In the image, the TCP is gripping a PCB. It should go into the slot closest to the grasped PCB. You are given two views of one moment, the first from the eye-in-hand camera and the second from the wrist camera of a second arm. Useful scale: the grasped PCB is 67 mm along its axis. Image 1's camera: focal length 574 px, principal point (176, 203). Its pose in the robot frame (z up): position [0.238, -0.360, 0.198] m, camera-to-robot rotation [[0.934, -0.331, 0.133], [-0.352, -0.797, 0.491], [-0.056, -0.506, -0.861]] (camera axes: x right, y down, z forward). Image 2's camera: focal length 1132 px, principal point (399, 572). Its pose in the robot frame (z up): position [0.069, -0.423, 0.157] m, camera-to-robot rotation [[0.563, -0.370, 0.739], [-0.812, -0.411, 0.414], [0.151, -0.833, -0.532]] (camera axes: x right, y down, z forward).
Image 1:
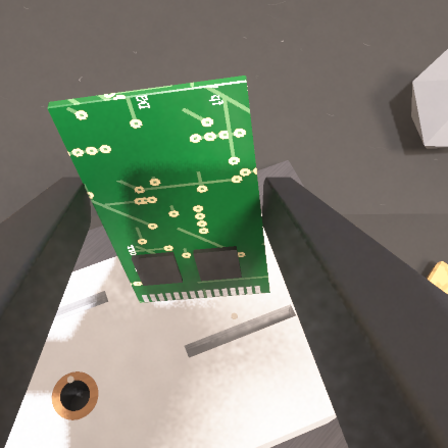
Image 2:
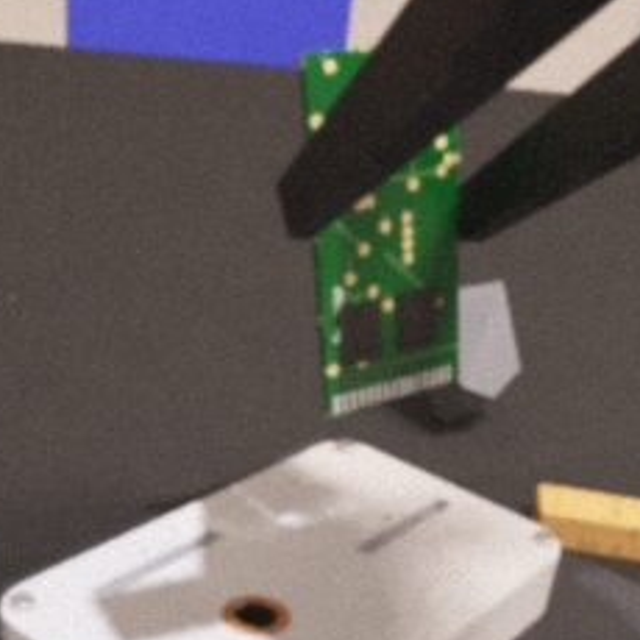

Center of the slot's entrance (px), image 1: (240, 330)
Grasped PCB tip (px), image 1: (203, 295)
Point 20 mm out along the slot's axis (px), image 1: (243, 307)
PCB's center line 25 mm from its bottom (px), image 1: (187, 238)
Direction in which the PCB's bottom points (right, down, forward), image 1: [0.18, 0.62, 0.77]
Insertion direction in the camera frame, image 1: [0.06, 0.51, 0.86]
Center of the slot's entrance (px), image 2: (405, 525)
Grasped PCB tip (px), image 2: (394, 397)
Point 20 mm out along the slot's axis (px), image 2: (419, 447)
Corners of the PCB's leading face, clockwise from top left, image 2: (325, 415), (455, 378), (459, 380), (329, 417)
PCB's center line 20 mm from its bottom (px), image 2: (390, 302)
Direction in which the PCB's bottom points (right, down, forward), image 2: [0.04, 0.87, 0.50]
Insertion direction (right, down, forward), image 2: [-0.15, 0.83, 0.53]
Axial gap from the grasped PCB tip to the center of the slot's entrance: 34 mm
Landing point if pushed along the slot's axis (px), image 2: (371, 537)
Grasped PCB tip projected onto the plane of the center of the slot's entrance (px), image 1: (205, 337)

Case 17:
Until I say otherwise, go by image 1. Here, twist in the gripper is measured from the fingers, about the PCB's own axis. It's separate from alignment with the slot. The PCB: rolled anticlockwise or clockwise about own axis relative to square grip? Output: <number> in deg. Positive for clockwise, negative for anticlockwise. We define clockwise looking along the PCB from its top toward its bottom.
+1

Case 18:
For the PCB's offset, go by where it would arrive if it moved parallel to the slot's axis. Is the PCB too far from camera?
No

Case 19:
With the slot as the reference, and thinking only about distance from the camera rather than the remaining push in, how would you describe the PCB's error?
Closer to the camera than the target

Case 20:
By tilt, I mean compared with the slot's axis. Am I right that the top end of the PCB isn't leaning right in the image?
Yes

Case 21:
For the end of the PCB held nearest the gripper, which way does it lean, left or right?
left

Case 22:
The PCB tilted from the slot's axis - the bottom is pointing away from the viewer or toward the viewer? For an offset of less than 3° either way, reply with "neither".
Toward

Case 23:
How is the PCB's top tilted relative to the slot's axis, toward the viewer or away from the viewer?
Away

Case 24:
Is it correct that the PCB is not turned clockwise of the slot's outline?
No
